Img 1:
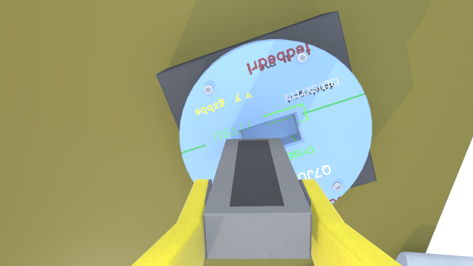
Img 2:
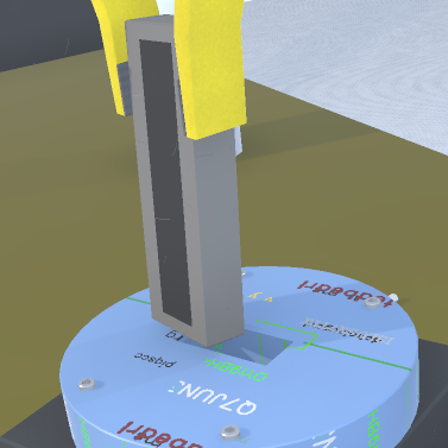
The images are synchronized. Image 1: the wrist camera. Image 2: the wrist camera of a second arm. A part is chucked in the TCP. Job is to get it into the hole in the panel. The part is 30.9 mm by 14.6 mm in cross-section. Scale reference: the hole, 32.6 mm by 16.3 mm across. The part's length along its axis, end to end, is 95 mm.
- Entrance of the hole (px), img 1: (271, 136)
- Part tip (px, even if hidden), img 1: (253, 150)
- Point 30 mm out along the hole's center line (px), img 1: (277, 155)
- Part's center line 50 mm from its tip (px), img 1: (254, 181)
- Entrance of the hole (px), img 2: (236, 338)
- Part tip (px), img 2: (197, 327)
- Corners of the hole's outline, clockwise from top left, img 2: (180, 339), (210, 317), (293, 337), (265, 362)
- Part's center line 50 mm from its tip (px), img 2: (186, 175)
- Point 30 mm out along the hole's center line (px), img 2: (226, 253)
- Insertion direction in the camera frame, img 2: [0.13, 0.87, 0.47]
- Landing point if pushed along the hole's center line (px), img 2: (198, 335)
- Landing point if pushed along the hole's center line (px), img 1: (253, 148)

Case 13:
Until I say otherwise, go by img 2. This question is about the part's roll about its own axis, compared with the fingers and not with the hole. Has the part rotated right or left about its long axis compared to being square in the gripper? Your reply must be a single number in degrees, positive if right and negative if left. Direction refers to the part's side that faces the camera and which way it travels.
2

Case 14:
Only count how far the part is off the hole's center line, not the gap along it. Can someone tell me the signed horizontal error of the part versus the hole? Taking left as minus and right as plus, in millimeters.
-12.0 mm

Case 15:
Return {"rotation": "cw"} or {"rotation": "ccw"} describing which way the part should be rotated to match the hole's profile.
{"rotation": "ccw"}

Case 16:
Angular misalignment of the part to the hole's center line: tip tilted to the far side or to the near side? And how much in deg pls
Near side, 5 degrees

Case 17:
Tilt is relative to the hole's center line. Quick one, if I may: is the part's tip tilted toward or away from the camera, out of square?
Toward

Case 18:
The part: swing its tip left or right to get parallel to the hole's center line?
Right

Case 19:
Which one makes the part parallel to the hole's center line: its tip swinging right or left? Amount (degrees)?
Right, 3 degrees

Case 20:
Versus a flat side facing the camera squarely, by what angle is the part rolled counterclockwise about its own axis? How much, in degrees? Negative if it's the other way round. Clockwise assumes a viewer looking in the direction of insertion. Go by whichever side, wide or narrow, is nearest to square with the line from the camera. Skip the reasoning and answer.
34

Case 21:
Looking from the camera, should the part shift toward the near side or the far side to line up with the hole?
Near side

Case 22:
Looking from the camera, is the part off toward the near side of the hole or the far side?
Far side

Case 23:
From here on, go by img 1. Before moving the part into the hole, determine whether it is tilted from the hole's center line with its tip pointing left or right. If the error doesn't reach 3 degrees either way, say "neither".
neither
